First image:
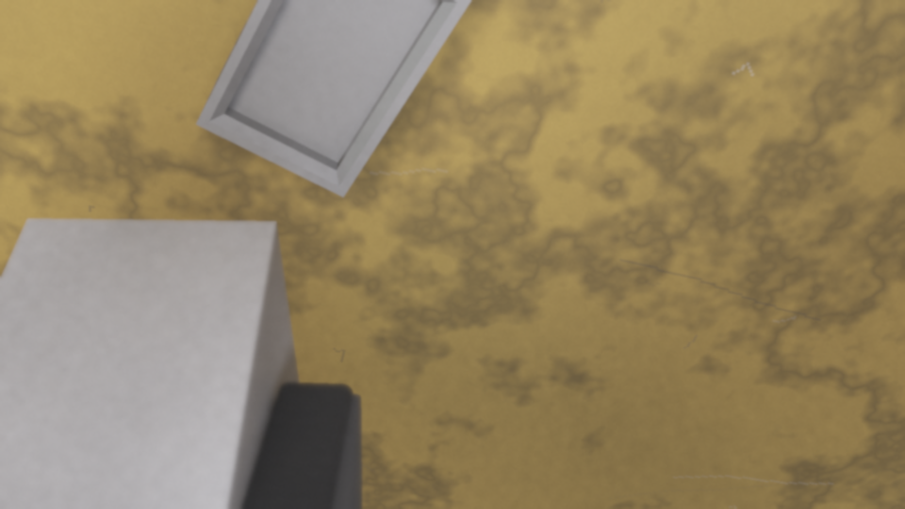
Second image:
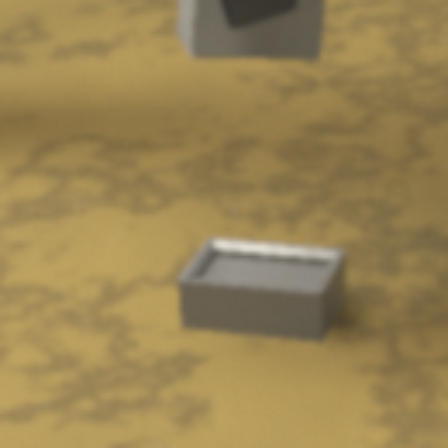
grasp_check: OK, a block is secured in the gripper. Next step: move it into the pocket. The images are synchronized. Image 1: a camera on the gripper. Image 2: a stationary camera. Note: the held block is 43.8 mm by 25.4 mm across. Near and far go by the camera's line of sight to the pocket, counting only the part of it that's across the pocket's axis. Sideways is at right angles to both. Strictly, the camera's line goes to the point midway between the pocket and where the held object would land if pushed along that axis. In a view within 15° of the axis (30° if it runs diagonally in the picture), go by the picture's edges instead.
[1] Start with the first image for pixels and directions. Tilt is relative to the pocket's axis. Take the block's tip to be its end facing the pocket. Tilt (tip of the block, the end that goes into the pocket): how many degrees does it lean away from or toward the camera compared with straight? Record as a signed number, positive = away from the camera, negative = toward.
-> -7.3°
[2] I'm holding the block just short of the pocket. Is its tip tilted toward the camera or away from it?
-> Toward the camera.
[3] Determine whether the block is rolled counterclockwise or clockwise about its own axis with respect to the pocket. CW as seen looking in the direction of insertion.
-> Counterclockwise
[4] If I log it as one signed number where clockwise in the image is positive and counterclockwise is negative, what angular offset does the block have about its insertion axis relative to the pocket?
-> -29.8°
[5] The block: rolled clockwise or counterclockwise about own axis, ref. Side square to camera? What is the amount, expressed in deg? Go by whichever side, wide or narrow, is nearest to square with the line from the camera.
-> Counterclockwise, 17.5°
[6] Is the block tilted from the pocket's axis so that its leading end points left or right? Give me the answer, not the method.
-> Left
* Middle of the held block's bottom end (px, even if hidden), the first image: (189, 349)
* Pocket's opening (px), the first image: (327, 64)
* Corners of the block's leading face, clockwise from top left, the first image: (35, 218), (272, 221), (305, 447), (126, 446)
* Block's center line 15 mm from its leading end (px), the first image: (164, 456)
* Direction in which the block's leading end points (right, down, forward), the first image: [-0.02, -0.71, 0.70]
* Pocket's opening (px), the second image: (263, 264)
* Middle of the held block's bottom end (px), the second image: (247, 48)
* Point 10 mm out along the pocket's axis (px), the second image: (261, 239)
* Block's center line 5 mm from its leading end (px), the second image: (249, 34)
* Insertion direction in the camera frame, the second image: [0.01, 0.94, 0.35]
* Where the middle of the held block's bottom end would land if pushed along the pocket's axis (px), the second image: (258, 274)
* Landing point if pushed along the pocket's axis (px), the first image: (292, 49)
